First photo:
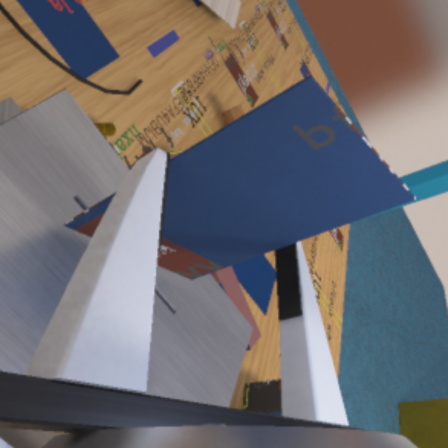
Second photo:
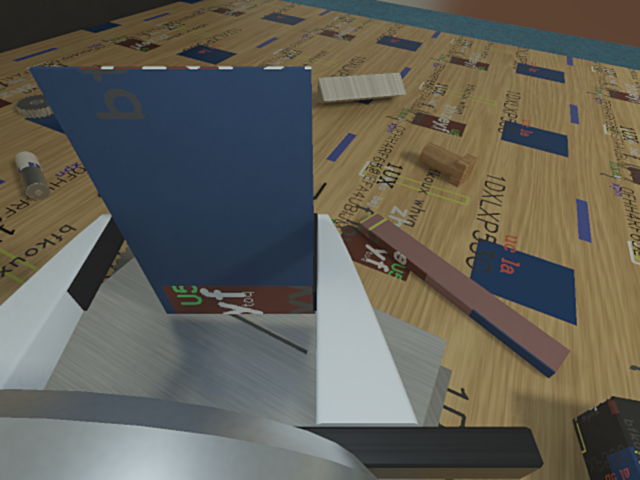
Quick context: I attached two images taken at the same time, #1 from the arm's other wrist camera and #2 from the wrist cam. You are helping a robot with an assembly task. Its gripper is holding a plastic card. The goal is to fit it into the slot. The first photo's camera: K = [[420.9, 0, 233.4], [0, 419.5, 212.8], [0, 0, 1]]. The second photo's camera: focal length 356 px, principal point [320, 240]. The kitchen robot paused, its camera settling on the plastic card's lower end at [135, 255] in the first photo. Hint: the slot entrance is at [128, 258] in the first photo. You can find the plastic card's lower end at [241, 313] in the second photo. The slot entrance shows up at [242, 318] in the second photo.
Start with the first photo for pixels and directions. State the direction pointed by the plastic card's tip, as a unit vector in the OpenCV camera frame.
[-0.76, 0.34, 0.55]
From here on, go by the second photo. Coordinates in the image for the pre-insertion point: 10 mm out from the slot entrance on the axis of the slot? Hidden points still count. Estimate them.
[239, 303]
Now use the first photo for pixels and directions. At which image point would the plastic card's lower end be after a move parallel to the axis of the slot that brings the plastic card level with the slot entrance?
[128, 257]
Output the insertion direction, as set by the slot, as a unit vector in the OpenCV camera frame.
[-0.80, 0.32, 0.51]
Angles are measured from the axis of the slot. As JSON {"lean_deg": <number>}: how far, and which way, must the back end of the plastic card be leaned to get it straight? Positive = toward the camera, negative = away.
{"lean_deg": -3}
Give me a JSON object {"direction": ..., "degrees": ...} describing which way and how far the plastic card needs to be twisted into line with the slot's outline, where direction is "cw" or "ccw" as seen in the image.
{"direction": "cw", "degrees": 27}
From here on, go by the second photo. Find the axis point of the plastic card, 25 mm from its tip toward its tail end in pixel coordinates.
[228, 269]
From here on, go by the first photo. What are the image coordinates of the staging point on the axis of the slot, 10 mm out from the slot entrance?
[148, 250]
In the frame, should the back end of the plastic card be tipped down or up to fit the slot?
down
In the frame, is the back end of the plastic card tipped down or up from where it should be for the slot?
up
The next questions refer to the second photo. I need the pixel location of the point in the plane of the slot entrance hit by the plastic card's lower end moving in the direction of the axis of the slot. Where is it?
[242, 318]
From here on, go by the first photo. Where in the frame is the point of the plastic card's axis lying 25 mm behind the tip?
[186, 232]
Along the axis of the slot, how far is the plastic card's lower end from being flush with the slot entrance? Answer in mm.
3 mm
